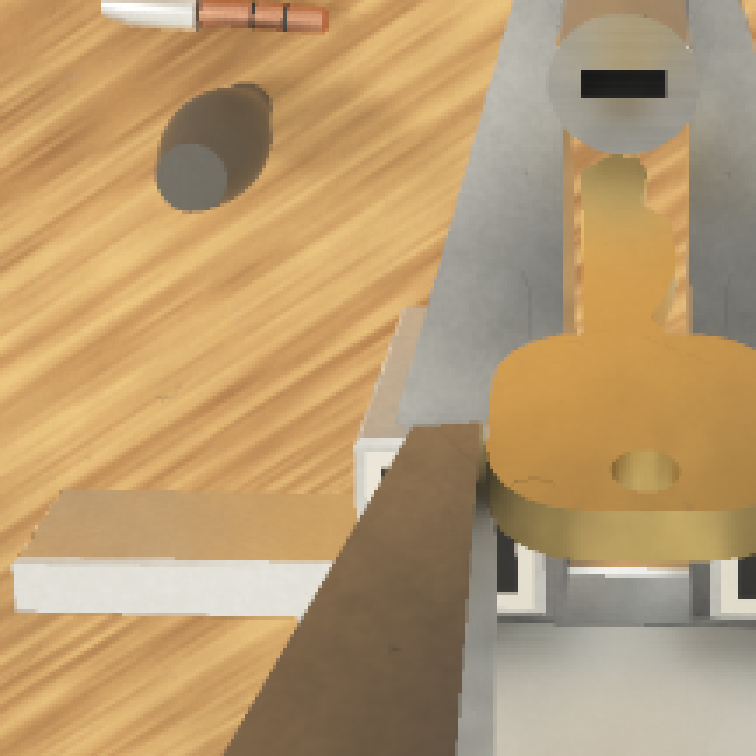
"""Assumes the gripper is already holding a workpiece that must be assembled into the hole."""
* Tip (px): [622, 167]
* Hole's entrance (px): [623, 84]
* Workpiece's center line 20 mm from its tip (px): [631, 292]
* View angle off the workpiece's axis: 26°
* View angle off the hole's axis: 24°
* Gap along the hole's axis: 5.8 mm
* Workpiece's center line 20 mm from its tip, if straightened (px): [617, 295]
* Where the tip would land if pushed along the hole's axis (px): [624, 136]

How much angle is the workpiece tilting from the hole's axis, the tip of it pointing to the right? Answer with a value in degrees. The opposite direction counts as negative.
-3

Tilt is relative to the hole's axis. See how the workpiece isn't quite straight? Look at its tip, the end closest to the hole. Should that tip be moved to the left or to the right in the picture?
Right

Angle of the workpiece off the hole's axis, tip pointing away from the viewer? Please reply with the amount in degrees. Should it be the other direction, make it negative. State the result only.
1

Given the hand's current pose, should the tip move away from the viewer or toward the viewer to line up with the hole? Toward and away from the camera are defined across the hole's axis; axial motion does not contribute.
Toward

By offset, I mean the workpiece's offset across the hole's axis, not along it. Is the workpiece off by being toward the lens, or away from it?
Away from the lens, 4.8 mm.
